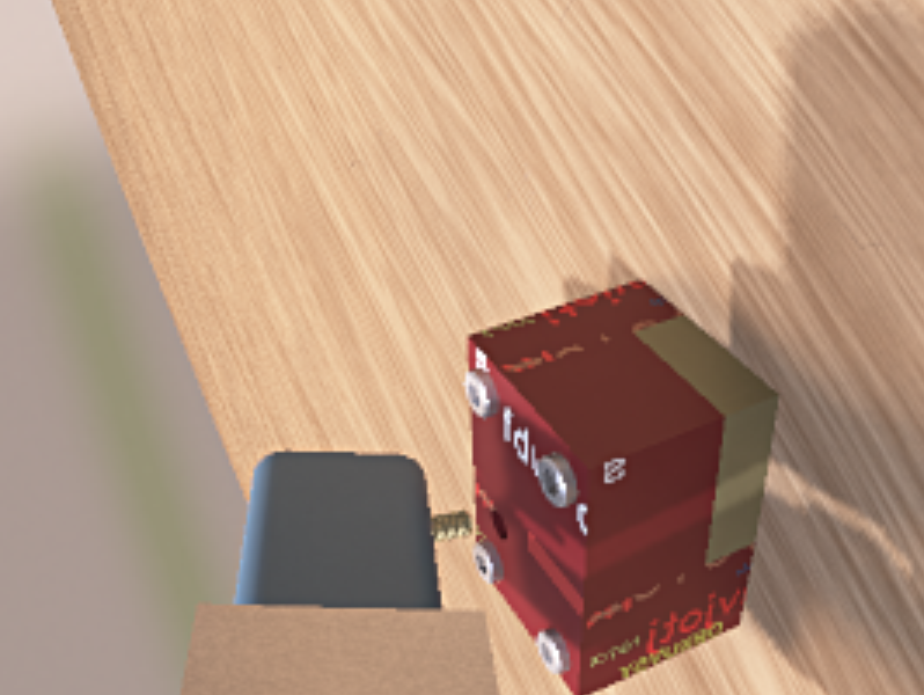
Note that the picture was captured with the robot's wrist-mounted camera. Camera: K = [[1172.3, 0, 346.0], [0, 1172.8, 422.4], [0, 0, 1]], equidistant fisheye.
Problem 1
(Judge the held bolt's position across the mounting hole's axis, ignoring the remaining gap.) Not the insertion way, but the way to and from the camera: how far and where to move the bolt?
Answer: 3 mm closer to the camera
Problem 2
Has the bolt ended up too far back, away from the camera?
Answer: Yes
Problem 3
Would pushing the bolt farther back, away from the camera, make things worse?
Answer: Yes
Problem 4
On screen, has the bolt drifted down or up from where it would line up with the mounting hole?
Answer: Up
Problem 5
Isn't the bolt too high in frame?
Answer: Yes
